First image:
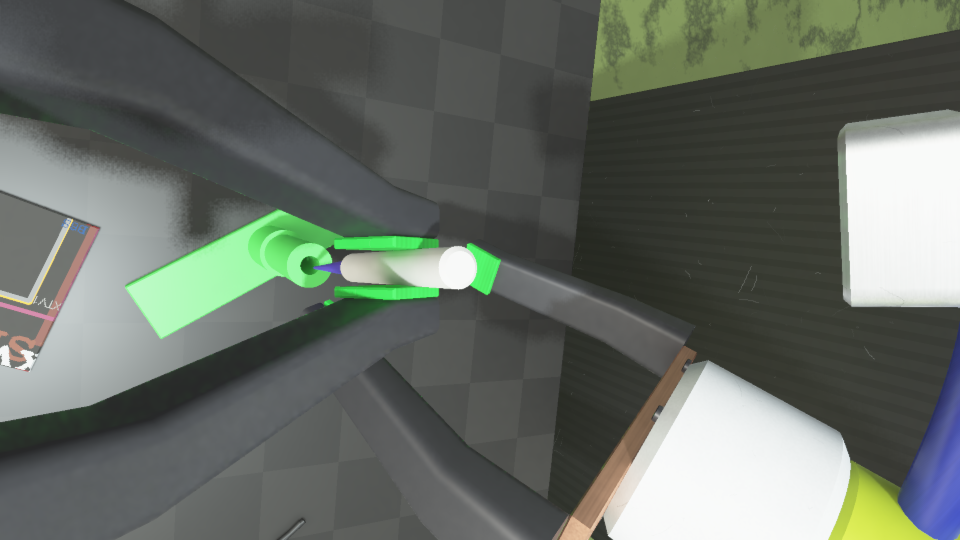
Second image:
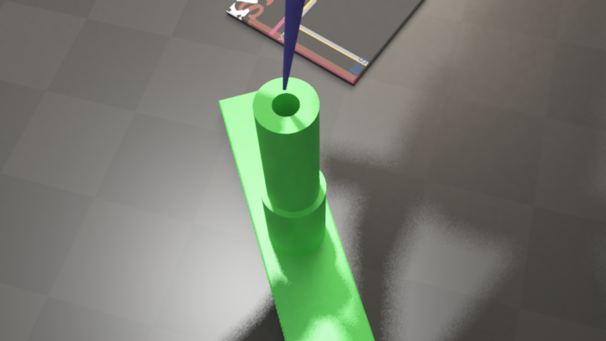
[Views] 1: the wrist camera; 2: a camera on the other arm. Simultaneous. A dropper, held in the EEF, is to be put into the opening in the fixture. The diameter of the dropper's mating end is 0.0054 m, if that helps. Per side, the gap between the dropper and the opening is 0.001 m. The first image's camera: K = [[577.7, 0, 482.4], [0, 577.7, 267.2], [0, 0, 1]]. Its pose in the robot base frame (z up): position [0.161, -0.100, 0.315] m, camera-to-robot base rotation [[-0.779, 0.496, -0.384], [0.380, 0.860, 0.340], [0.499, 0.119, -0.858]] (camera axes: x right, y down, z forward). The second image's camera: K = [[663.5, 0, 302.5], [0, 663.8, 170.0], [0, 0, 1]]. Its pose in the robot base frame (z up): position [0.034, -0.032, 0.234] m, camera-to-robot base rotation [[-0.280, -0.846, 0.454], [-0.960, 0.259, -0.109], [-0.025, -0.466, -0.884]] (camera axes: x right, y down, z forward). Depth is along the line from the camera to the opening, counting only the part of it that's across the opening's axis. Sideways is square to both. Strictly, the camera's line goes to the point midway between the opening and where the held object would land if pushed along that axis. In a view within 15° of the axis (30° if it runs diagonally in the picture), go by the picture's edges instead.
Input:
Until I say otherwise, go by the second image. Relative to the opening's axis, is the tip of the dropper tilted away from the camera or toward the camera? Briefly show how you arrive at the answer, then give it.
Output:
Tip at x=284, y=88
20 mm back along its center line: x=290, y=38
If it were straight, that would be at x=279, y=36
The difference has a component of 2.5 px toward the camera
At about 3.58 px/mm, that's 2.5 / 3.58 = 0.7 mm
Its tail end leans asin(0.7 / 20) = 2° that way, so its tip points away from the camera
=> Away
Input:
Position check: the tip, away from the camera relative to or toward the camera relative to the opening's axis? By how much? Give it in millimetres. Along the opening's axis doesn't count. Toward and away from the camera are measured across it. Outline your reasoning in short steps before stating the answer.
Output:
The second image: tip at x=284, y=88, opening at x=285, y=104
The first image: tip at x=315, y=267, opening at x=310, y=265
Let g be the gap along the axis, d the offset away from the second image's camera, and s the offset to the right in the second image
s ≈ 0.0 mm
In the second image it looks 4.0 mm out along the axis: 0.55 g + 0.83 d = 4.0
In the first image it looks 2.0 mm out along the axis: 0.26 g - 0.69 d - 0.67 s = 2.0
Solving: g = 7.4 mm, d = -0.1 mm
=> Toward, 0.1 mm
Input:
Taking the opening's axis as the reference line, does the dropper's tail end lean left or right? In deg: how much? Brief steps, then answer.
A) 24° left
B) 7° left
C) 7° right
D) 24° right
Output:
Tip at x=284, y=88
20 mm back along its center line: x=290, y=38
If it were straight, that would be at x=279, y=36
The difference has a component of 10.3 px right
At about 4.53 px/mm, that's 10.3 / 4.53 = 2.3 mm
Its tail end leans asin(2.3 / 20) = 7° that way, so its tip points left
=> C
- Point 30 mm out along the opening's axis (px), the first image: x=331, y=275
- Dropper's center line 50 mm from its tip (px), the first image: x=356, y=267
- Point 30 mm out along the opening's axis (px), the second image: x=279, y=28
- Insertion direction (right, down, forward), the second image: [0.03, 0.47, 0.88]
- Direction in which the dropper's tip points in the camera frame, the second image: [-0.09, 0.44, 0.89]
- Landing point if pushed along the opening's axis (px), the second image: x=285, y=105
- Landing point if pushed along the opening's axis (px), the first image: x=310, y=265
